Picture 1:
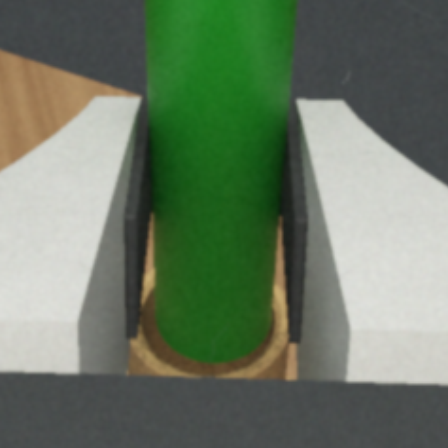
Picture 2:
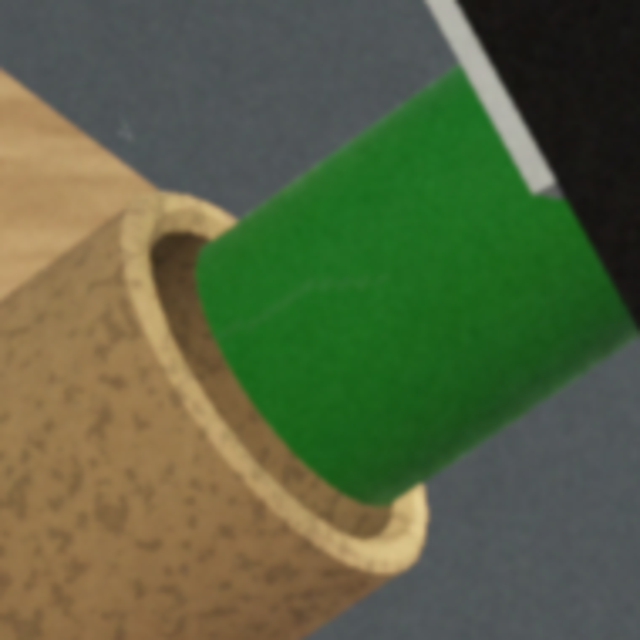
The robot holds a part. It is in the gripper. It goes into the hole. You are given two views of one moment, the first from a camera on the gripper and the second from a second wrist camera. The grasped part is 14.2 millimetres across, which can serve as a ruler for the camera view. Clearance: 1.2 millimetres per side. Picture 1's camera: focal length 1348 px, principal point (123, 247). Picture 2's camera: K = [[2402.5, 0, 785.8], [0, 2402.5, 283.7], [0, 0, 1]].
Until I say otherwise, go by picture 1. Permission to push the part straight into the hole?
Yes. It's lined up and straight, so push it straight in.
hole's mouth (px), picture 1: (207, 314)
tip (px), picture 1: (213, 314)
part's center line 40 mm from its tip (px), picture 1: (218, 76)
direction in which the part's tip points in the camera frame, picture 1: [0.04, 0.63, 0.78]
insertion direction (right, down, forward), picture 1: [0.04, 0.62, 0.78]
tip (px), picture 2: (303, 371)
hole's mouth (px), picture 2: (287, 374)
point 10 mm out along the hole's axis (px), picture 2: (462, 251)
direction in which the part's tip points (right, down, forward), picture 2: [-0.82, 0.55, 0.17]
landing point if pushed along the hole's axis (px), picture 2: (285, 385)
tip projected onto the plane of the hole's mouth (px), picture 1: (213, 319)

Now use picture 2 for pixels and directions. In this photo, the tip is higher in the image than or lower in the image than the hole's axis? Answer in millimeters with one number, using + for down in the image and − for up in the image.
0.3
